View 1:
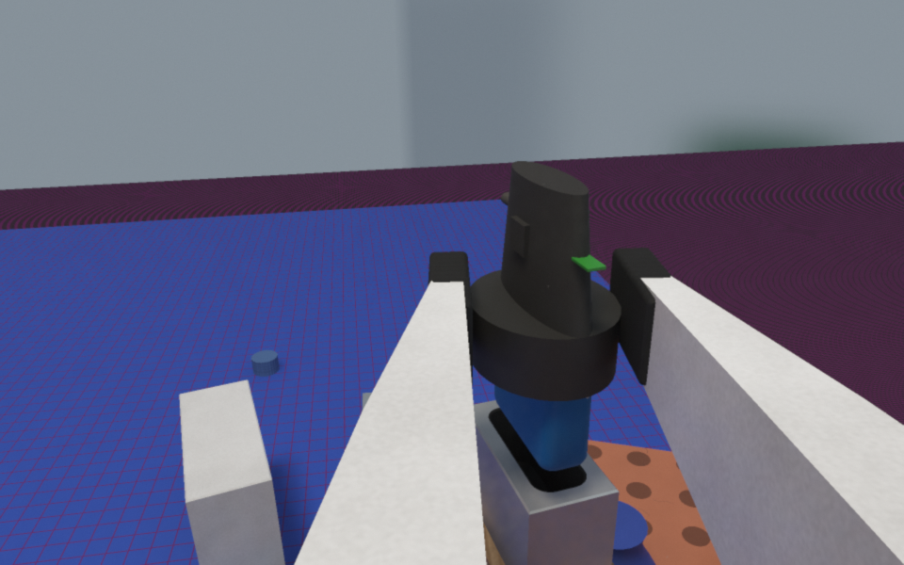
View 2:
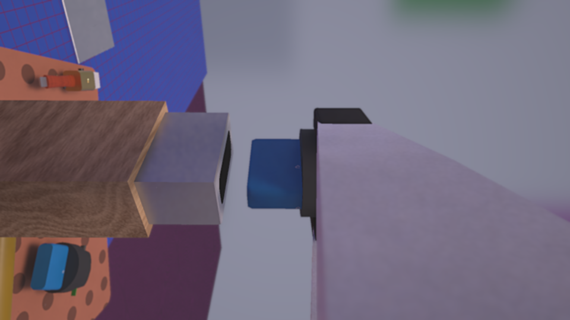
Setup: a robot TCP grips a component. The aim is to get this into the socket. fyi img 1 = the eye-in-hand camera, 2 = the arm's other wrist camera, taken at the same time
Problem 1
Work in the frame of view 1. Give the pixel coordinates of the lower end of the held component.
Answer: [537, 427]
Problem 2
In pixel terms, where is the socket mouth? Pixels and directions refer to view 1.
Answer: [534, 443]
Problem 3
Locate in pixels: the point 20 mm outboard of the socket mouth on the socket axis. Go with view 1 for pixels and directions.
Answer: [537, 369]
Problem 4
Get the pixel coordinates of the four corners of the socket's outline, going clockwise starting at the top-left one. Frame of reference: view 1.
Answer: [485, 411], [529, 402], [591, 481], [539, 494]
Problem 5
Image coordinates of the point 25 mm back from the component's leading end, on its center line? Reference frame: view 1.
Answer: [541, 325]
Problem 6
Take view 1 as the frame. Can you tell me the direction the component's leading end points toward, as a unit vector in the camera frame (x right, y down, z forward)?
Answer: [0.02, 0.92, 0.39]
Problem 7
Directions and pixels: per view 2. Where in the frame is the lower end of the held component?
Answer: [250, 171]
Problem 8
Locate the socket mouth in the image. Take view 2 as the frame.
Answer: [225, 165]
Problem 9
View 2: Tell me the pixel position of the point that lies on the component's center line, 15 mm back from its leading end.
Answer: [291, 171]
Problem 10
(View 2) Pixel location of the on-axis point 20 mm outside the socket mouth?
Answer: [278, 165]
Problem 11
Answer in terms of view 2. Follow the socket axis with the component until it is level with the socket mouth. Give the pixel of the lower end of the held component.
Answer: [222, 171]
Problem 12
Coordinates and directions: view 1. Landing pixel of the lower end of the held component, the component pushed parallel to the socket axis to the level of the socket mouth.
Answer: [535, 464]
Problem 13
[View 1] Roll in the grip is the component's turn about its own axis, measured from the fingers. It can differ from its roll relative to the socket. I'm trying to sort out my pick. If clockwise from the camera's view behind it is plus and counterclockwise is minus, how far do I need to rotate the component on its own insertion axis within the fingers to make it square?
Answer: 17°
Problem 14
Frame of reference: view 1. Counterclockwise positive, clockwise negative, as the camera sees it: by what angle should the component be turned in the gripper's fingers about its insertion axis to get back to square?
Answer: -17°
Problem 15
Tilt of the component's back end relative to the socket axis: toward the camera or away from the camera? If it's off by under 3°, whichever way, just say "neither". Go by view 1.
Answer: neither
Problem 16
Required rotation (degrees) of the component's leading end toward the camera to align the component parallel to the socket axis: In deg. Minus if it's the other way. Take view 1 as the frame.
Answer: 0
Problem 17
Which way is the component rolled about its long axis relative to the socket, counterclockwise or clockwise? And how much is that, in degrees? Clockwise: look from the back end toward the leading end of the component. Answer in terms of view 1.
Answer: 0°
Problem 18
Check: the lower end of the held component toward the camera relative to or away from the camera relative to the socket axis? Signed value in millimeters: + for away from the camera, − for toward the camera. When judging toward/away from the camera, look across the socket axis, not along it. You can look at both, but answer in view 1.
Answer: -7.3
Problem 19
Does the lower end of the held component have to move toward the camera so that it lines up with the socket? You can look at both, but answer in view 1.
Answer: no
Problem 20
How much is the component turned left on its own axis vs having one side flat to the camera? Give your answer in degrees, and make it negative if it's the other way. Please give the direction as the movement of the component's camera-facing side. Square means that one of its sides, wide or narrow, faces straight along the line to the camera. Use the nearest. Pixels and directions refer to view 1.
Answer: -26
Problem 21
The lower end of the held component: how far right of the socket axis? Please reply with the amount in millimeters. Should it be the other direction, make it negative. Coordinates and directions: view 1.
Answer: 0.5
